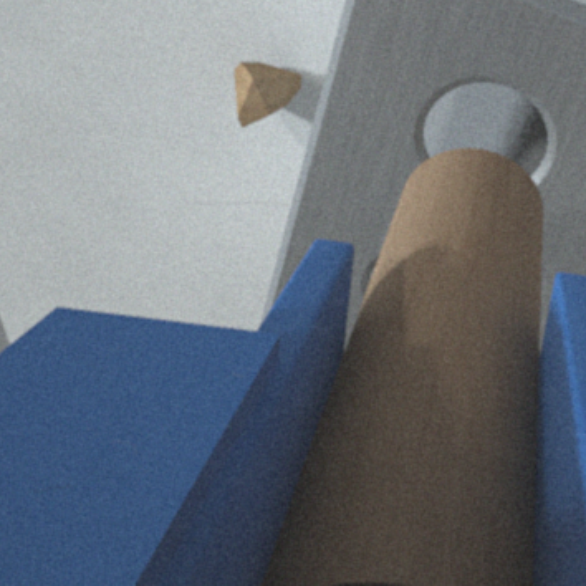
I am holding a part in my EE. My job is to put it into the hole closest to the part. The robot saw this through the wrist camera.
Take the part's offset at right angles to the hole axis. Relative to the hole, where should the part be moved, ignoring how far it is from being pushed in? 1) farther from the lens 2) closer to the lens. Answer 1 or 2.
1
